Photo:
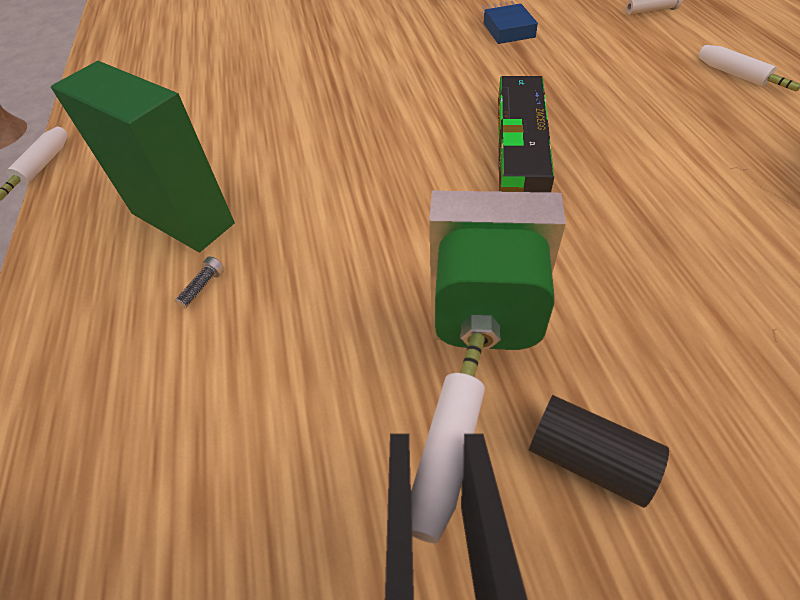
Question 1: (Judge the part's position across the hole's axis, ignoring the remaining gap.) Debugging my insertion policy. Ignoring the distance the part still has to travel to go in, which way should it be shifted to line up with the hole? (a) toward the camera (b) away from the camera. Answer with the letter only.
b
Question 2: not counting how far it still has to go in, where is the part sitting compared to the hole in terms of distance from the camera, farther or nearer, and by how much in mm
nearer, 2.7 mm
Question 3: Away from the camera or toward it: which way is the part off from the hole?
toward
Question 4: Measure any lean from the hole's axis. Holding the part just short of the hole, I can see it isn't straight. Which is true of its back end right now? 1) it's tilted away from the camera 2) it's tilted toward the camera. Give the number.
2
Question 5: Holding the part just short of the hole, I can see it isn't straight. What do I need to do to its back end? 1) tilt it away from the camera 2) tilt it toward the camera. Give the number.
1
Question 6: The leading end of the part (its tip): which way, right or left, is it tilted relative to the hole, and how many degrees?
Right, 12°
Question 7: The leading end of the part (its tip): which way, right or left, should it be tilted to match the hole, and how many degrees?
Left, 12°
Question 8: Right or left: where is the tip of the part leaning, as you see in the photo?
right
